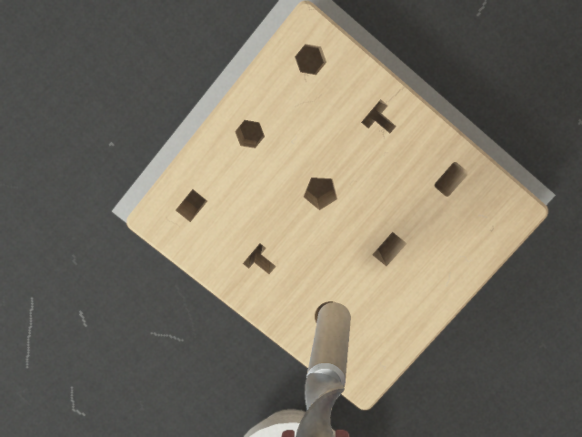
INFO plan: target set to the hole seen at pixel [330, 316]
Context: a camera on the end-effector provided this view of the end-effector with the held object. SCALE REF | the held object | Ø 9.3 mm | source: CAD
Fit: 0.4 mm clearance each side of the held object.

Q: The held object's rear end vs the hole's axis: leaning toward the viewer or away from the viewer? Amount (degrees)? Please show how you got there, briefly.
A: If it were straight, the held object would be seen about 20° from end-on
It's seen about 25° from end-on
Its rear end leans 25 - 20 = 5° away from the viewer, so its leading end points toward the viewer
Final answer: Away, 5°
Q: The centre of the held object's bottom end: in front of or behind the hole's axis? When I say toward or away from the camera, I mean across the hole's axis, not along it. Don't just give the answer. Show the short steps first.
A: Leading end at (334, 316), hole at (330, 316)
Gap along the axis ≈ 28.7 mm
Pushed straight in, it lands at (329, 286)
Its miss has a component of 29.6 px toward the viewer
Scale that way ≈ 2.95 px/mm
Offset = 29.6 / 2.95 = 10.0 mm
Final answer: In front
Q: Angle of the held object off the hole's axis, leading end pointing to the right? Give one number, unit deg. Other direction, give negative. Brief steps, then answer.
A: Leading end at (334, 316)
50 mm back along its center line: (321, 410)
If it were straight, that would be at (347, 392)
The difference has a component of 28.9 px to the left
At about 4.55 px/mm, that's 28.9 / 4.55 = 6.4 mm
Its rear end leans asin(6.4 / 50) = 7° that way, so its leading end points to the right
Final answer: 7
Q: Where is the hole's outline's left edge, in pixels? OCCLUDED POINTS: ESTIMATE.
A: (314, 318)
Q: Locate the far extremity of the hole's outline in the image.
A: (332, 331)
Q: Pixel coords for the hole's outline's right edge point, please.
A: (345, 313)
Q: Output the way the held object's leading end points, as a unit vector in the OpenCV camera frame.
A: [0.11, -0.29, 0.95]
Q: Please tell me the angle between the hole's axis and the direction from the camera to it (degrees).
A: 20°
